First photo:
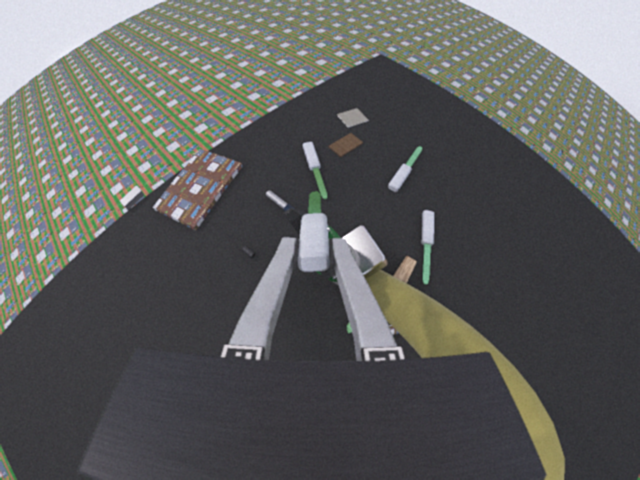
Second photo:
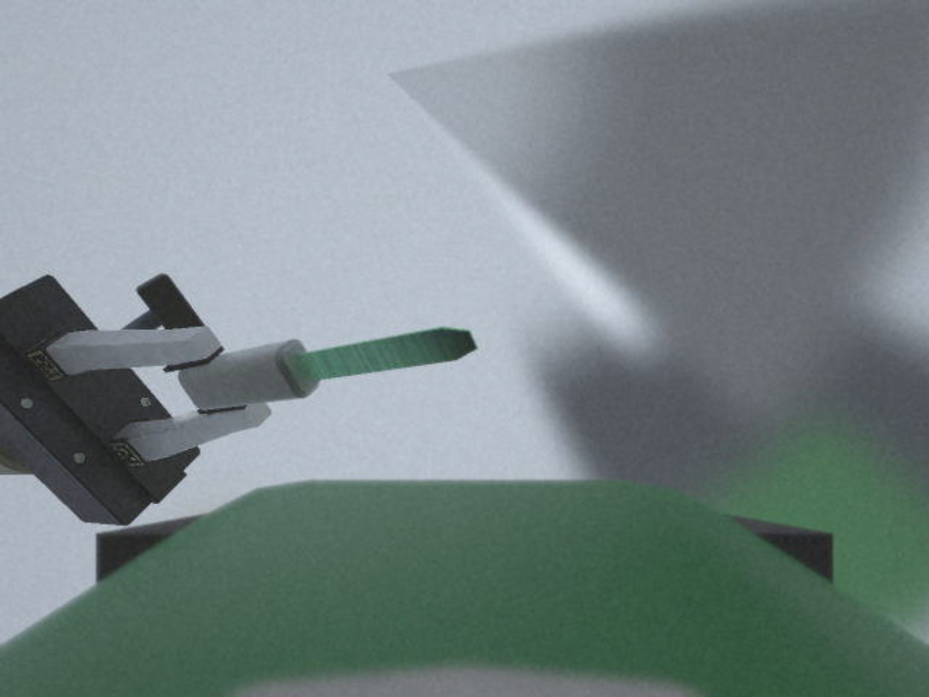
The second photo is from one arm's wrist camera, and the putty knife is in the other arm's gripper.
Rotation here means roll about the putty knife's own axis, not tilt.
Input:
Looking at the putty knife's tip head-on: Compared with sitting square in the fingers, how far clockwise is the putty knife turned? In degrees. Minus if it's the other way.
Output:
+5.0
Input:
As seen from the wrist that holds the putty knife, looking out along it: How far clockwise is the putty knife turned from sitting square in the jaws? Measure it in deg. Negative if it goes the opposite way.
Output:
-5.0
